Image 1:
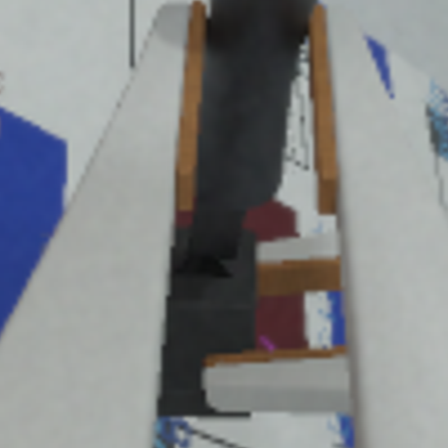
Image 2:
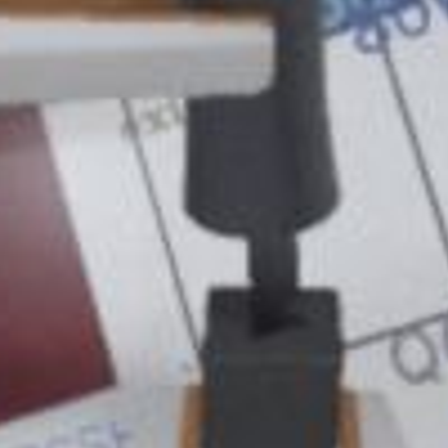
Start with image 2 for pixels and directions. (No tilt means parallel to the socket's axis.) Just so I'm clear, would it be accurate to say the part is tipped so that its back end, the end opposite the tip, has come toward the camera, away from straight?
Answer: Yes

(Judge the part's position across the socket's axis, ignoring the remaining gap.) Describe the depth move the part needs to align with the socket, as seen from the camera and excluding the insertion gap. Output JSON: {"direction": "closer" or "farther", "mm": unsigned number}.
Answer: {"direction": "farther", "mm": 1}

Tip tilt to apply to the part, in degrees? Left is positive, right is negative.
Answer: +4°

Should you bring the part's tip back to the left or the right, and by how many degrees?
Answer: The left, 4°

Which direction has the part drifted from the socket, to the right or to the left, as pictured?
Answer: It has drifted to the left.
